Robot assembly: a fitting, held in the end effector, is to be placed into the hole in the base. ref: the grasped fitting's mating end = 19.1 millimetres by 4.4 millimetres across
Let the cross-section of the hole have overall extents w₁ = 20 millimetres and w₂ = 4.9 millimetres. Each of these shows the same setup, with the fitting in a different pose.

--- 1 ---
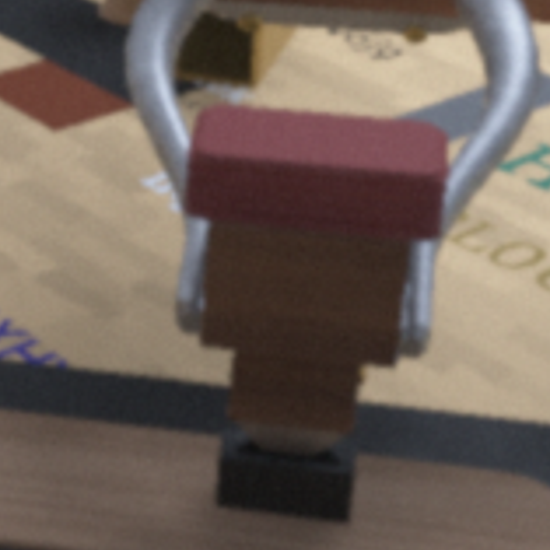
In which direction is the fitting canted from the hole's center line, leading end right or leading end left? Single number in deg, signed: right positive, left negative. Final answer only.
0.0

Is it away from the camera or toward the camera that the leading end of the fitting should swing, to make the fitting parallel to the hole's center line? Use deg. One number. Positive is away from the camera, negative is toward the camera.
0.0

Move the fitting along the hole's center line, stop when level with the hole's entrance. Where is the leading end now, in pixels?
(287, 451)

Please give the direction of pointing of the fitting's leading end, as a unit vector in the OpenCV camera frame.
[0.00, 0.88, 0.48]

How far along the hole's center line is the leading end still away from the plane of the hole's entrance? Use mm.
0.1 mm

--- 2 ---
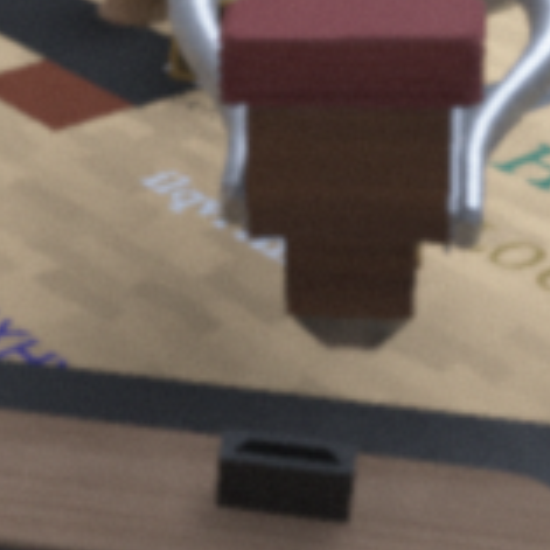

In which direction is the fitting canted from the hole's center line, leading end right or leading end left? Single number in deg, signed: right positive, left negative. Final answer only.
5.5

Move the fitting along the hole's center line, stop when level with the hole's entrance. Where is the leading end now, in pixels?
(340, 438)

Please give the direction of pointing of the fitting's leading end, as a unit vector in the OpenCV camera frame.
[0.10, 0.88, 0.47]

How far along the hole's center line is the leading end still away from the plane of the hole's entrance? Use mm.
19.9 mm

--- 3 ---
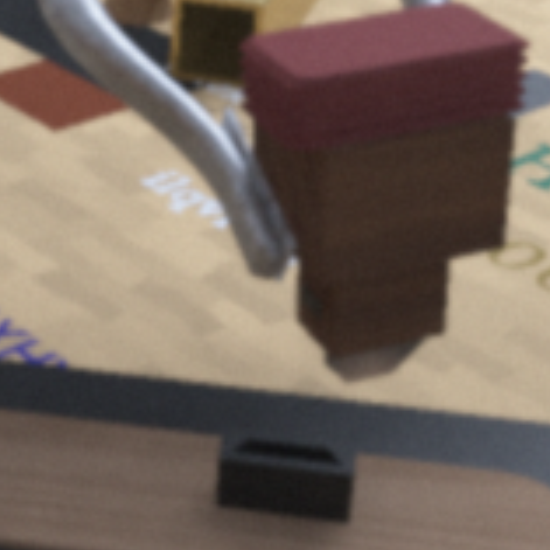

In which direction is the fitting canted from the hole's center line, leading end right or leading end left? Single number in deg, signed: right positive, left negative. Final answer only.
3.6

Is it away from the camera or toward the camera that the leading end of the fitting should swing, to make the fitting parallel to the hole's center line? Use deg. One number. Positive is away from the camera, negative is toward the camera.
0.2

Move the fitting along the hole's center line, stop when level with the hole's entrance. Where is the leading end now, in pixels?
(356, 461)

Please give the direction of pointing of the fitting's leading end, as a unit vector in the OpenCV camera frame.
[0.06, 0.88, 0.46]

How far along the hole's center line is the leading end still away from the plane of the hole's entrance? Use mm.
18.2 mm

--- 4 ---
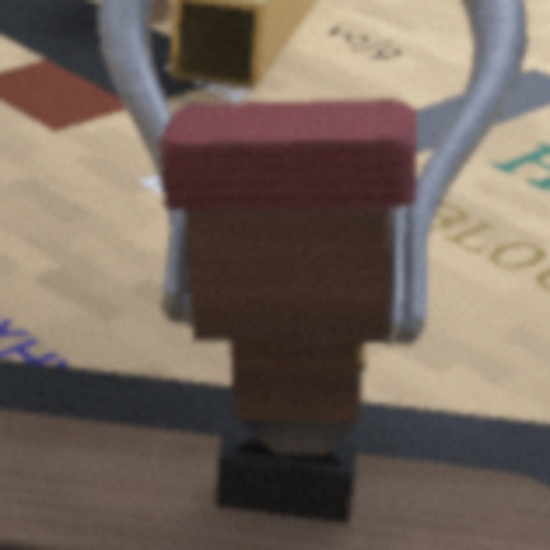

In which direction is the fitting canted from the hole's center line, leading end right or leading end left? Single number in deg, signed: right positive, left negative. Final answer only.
7.0

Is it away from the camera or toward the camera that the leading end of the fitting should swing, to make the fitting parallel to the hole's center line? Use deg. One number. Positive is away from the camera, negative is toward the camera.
5.2

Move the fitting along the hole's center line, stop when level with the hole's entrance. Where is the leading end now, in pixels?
(299, 457)

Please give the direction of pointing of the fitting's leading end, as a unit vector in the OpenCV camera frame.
[0.10, 0.92, 0.38]

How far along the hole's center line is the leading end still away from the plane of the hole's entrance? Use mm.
1.5 mm

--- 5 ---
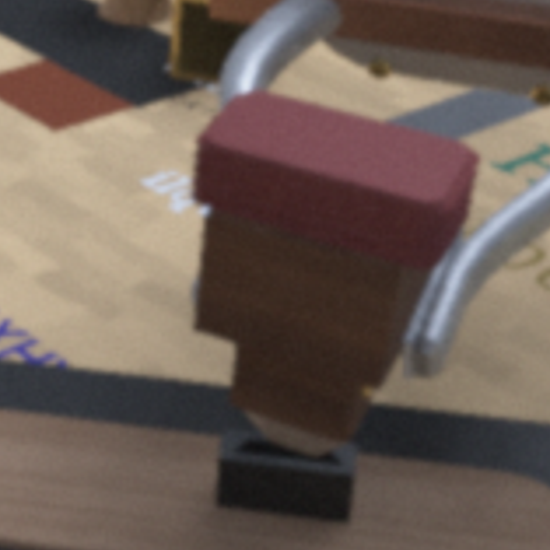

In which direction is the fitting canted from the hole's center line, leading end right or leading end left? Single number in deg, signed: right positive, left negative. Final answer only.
-1.8

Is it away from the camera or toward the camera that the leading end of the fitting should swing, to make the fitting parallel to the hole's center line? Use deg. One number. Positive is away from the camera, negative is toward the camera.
-4.9

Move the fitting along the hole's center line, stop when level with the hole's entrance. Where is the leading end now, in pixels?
(292, 462)

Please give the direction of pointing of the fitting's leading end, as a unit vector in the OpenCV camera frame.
[-0.01, 0.83, 0.56]

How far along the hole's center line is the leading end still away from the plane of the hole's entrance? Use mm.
3.7 mm

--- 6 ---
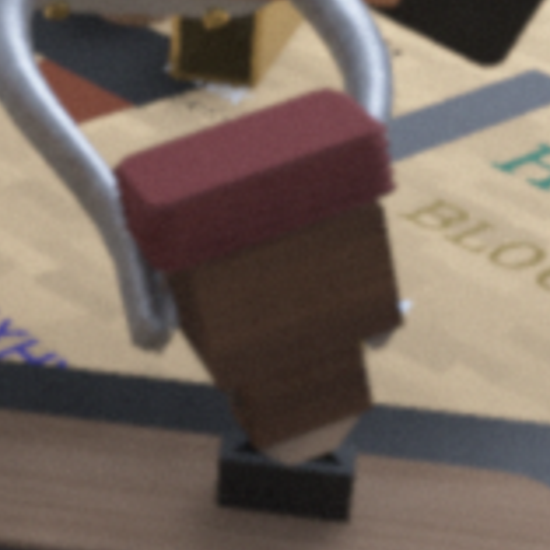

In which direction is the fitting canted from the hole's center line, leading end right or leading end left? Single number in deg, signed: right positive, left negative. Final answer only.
14.5

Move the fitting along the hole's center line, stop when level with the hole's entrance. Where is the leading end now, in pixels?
(309, 471)

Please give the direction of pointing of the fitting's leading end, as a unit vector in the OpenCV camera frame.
[0.26, 0.85, 0.46]

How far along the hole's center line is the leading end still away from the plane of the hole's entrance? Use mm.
3.8 mm
